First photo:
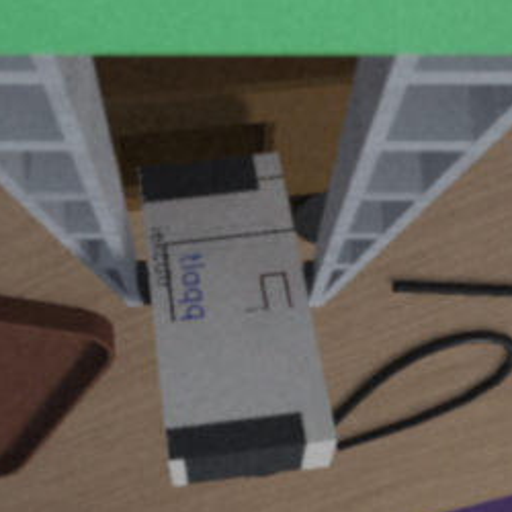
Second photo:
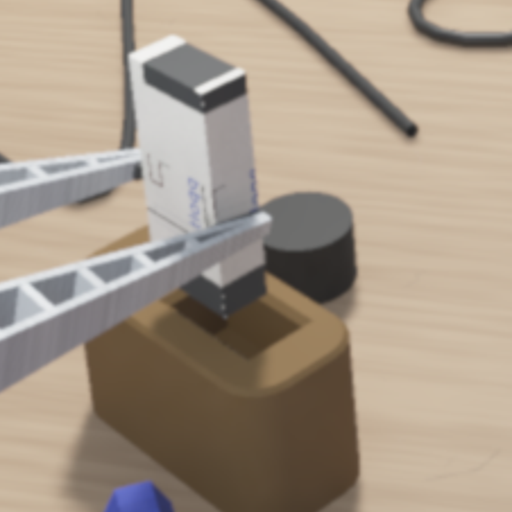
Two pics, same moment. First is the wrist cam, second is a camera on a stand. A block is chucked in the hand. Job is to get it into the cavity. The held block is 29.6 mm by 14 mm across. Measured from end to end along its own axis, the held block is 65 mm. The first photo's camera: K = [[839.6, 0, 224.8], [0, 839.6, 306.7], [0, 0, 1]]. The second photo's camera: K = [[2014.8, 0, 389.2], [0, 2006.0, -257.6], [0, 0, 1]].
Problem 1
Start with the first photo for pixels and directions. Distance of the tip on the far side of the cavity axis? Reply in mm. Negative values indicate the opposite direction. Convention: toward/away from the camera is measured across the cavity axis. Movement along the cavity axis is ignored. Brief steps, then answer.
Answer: The first photo: tip at (209, 180), cavity at (191, 162)
The second photo: tip at (210, 283), cavity at (234, 310)
Let g be the gap along the axis, d the offset away from the first photo's camera, and s the offset to the right in the first photo
s ≈ 3.3 mm
In the first photo it looks 4.3 mm out along the axis: 0.77 g + 0.64 d - 0.01 s = 4.3
In the second photo it looks -5.5 mm across the axis (right is positive): 0.79 d - 0.62 s = -5.5
Solving: g = 9.3 mm, d = -4.4 mm
Answer: -4.4
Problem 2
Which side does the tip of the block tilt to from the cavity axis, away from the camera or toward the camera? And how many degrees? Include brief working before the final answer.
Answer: If it were straight, the block would be seen about 51° from end-on
It's seen about 52° from end-on
Its back end leans 52 - 51 = 1° away from the camera, so its tip points toward the camera
Answer: 1° toward
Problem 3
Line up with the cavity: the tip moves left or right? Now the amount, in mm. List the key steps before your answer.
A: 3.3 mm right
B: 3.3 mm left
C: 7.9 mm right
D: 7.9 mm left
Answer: Tip at (209, 180), cavity at (191, 162)
Gap along the axis ≈ 9.4 mm
Pushed straight in, it lands at (204, 147)
Its miss has a component of 14.7 px right
Scale that way ≈ 4.43 px/mm
Offset = 14.7 / 4.43 = 3.3 mm
Answer: B
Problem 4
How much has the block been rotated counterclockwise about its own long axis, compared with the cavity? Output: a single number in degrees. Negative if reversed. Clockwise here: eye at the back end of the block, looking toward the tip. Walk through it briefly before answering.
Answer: Across its tip, its midline runs from (141, 187) to (276, 173)
Matched to the cavity, that would run from (141, 187) to (276, 173)
So it's rolled about 0°
Answer: 0
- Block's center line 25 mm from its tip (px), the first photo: (224, 277)
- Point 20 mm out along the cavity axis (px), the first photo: (200, 233)
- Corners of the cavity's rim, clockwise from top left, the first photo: (113, 142), (266, 128), (263, 179), (123, 194)
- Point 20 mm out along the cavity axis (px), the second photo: (227, 245)
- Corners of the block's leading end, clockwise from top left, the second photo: (154, 273), (196, 250), (267, 293), (225, 318)
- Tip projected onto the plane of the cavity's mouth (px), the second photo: (213, 313)
